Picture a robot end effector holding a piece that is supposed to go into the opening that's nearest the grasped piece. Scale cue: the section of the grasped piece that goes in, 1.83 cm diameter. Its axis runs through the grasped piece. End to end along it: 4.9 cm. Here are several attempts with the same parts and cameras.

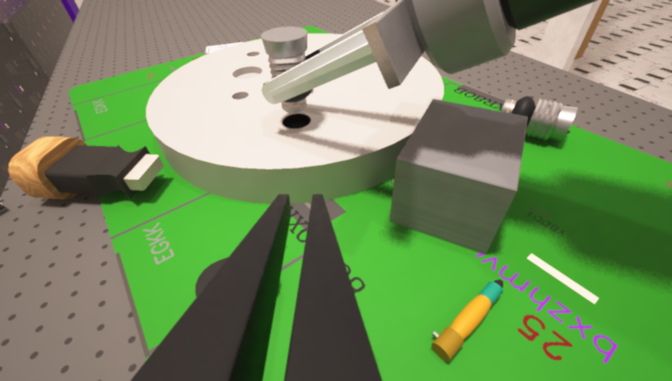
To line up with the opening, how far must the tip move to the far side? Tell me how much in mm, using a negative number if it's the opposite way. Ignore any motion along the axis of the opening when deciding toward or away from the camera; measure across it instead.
0

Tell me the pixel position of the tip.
[294, 106]

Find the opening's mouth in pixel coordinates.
[296, 120]

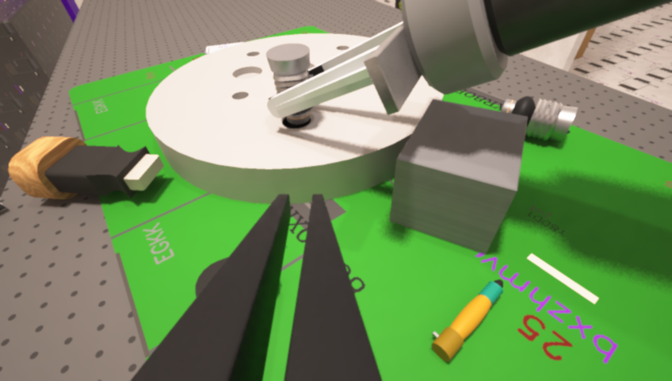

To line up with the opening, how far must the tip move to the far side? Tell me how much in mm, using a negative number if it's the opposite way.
-3

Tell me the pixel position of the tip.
[298, 118]

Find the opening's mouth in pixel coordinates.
[296, 120]

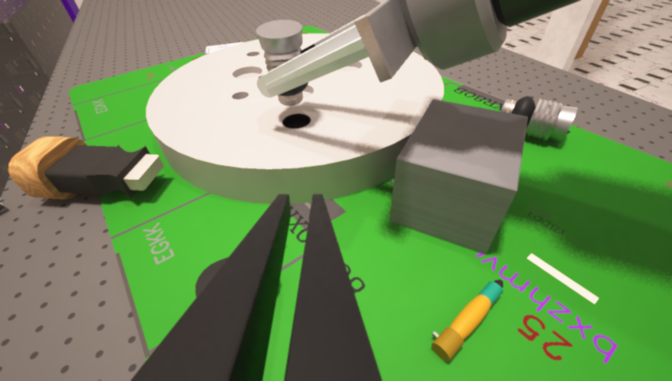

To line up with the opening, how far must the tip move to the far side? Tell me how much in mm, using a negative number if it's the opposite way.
-7

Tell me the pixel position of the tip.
[291, 99]

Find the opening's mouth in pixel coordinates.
[296, 120]

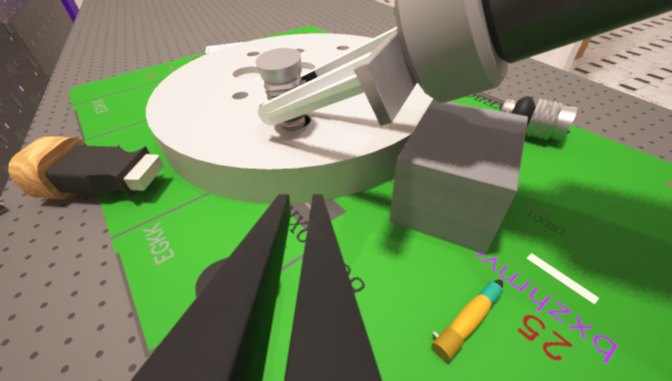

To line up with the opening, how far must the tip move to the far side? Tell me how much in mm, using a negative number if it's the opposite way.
+5

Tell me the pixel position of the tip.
[292, 123]

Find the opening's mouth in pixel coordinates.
[296, 120]

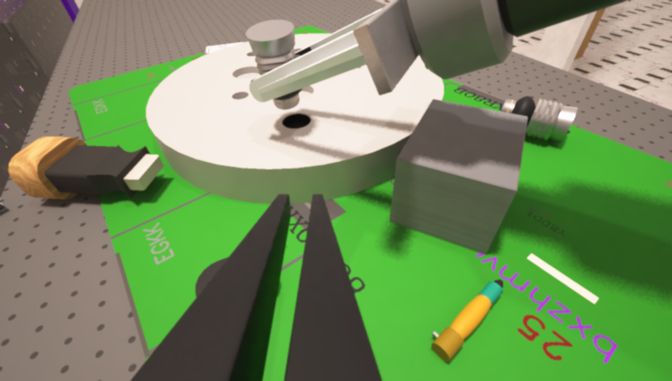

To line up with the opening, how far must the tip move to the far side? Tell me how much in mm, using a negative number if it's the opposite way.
+3

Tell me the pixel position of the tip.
[287, 102]

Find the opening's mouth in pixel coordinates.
[296, 120]

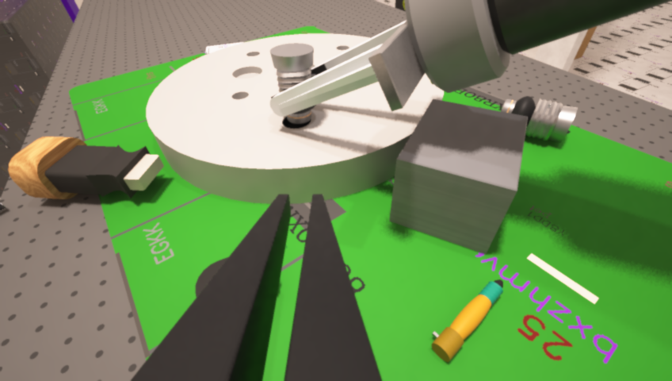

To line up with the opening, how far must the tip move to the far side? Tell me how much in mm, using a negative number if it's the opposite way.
-2

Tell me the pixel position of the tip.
[299, 118]

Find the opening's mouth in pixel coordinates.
[296, 120]
